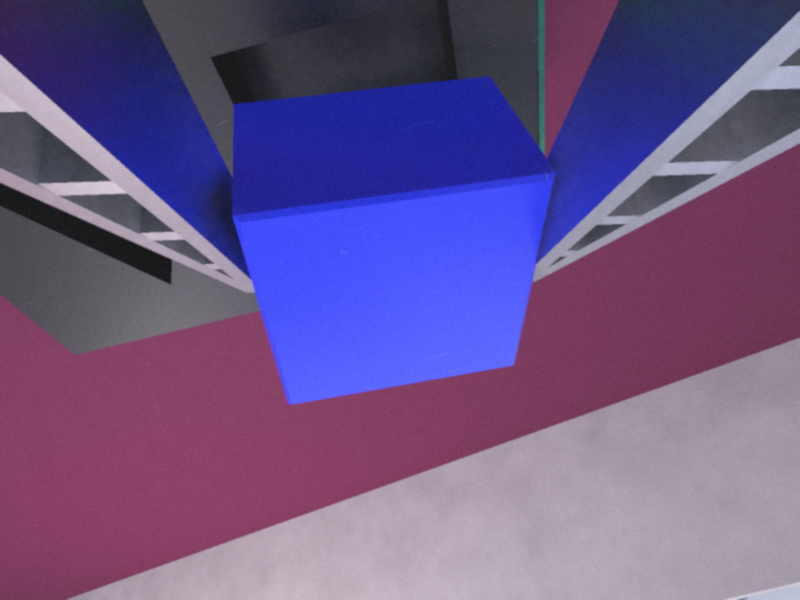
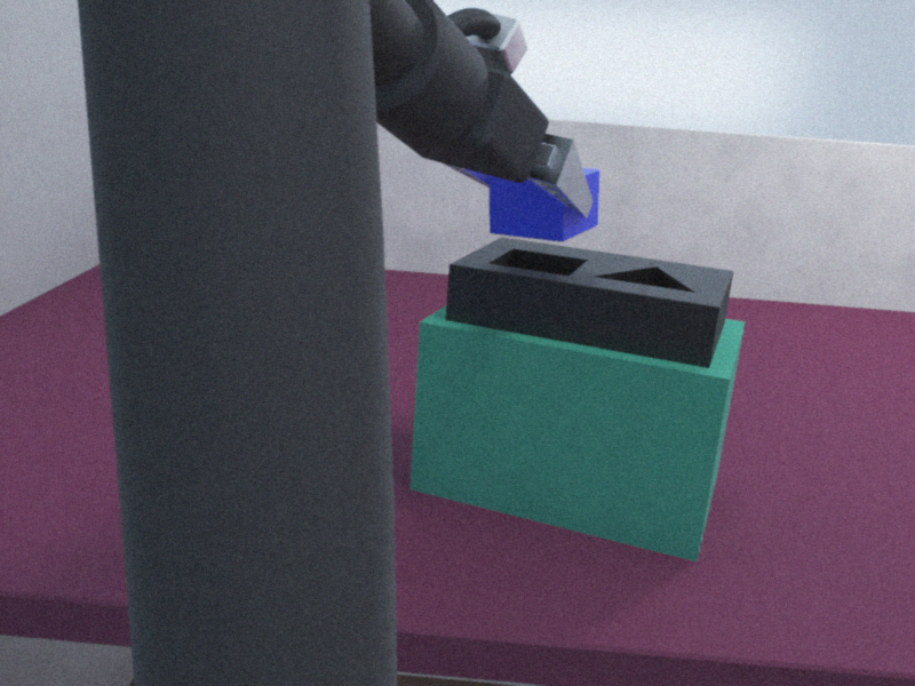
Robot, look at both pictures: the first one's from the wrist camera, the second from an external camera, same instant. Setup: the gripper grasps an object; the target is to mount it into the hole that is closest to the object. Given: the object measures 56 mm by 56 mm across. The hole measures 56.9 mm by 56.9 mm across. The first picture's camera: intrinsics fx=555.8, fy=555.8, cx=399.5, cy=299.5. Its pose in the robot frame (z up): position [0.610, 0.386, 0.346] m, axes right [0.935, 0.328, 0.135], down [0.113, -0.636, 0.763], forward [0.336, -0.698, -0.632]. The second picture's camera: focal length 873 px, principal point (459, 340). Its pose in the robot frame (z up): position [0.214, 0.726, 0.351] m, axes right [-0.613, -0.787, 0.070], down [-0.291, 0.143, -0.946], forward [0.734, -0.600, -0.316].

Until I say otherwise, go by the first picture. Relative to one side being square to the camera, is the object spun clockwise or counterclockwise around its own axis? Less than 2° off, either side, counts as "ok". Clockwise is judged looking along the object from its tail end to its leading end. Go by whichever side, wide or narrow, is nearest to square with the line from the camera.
Clockwise
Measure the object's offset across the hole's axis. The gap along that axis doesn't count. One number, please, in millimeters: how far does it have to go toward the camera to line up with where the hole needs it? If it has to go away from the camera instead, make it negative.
+5.2 mm
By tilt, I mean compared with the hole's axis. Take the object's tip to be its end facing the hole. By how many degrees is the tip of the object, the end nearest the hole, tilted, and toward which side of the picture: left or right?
4° to the left
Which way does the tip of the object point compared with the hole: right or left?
Left
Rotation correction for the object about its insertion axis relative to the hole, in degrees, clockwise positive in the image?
-11
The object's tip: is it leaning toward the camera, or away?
away
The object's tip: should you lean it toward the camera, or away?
toward
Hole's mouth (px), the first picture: (358, 128)
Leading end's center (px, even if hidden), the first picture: (371, 194)
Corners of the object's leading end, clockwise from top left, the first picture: (239, 105), (484, 78), (467, 257), (282, 285)
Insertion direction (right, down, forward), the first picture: [-0.13, -0.76, 0.63]
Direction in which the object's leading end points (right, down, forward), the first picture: [-0.20, -0.71, 0.68]
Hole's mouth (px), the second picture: (539, 261)
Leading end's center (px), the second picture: (544, 230)
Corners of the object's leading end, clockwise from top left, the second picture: (491, 233), (528, 219), (596, 226), (562, 242)
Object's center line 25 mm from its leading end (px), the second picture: (544, 194)
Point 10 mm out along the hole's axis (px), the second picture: (540, 247)
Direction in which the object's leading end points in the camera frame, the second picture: [0.02, 0.94, 0.34]
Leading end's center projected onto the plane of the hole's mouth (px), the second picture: (541, 260)
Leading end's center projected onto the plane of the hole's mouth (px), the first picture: (363, 144)
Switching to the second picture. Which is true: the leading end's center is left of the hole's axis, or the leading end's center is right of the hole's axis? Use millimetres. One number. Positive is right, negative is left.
1.1
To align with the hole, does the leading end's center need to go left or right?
Left
